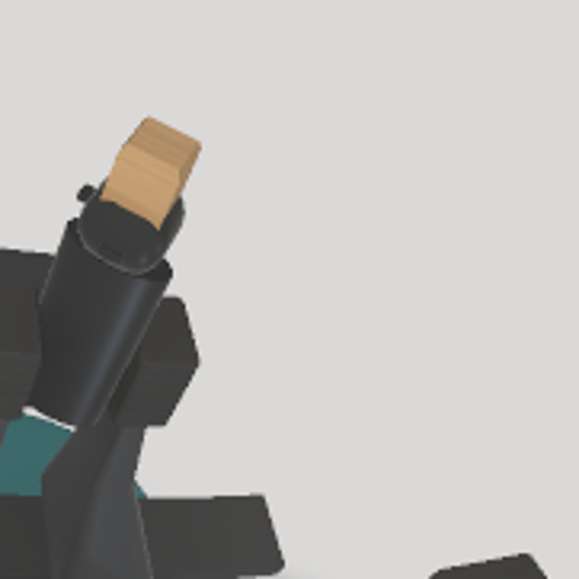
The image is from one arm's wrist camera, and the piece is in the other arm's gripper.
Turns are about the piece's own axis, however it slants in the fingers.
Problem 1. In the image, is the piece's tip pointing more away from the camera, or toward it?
Toward

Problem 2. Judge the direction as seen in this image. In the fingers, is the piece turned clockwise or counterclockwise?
Clockwise

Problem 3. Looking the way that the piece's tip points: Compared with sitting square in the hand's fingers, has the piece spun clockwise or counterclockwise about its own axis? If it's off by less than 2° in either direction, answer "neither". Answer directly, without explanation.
Counterclockwise

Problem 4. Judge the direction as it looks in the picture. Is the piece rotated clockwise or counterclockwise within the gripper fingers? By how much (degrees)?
Clockwise, 31.9°

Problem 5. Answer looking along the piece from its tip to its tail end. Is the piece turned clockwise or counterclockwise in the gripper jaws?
Clockwise
